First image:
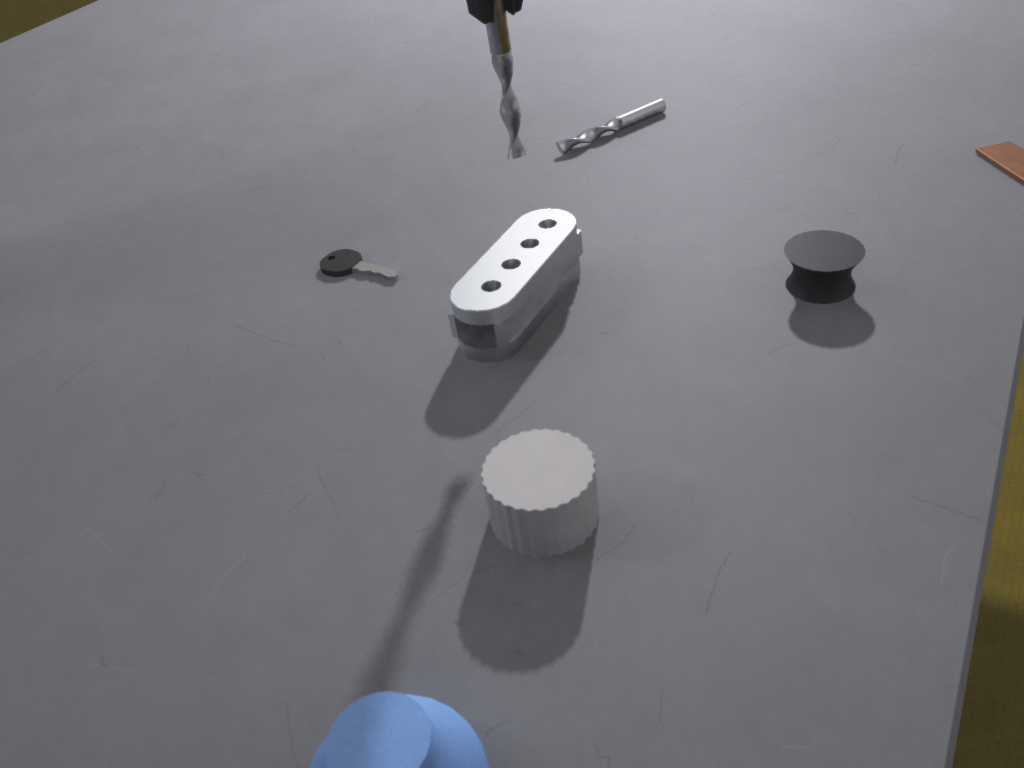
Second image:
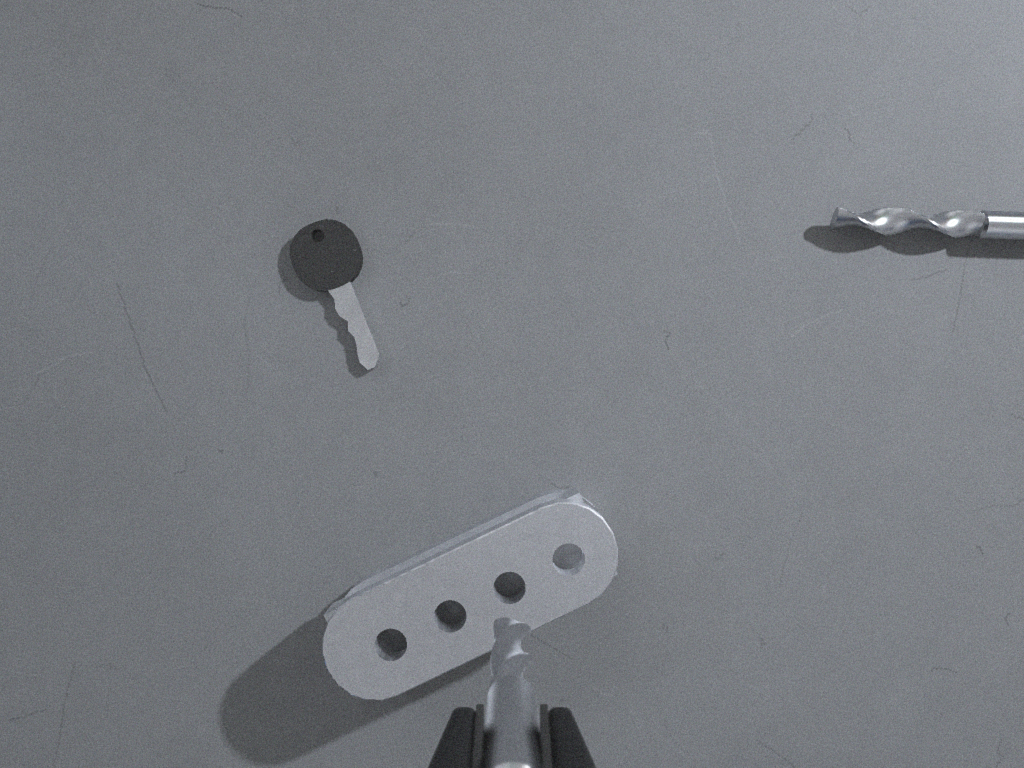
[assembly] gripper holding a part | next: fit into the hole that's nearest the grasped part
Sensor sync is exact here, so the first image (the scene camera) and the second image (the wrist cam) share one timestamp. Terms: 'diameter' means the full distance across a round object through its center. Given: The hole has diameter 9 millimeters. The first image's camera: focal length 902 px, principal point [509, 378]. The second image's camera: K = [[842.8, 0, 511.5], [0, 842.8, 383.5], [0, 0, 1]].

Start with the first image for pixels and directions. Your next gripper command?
Shift the part 0.8 mm right and 1.3 mm towards the camera. Then slide it straight in.
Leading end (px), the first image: [517, 156]
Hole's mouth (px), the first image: [529, 243]
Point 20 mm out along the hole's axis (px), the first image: [525, 204]
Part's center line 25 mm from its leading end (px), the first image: [508, 100]
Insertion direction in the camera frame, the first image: [0.12, 0.77, 0.63]
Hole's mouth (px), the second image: [509, 587]
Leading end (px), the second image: [512, 627]
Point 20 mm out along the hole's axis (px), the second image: [510, 607]
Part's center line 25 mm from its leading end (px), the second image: [512, 662]
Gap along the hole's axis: 42.8 mm
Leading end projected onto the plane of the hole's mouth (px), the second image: [509, 582]
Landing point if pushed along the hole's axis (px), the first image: [528, 242]
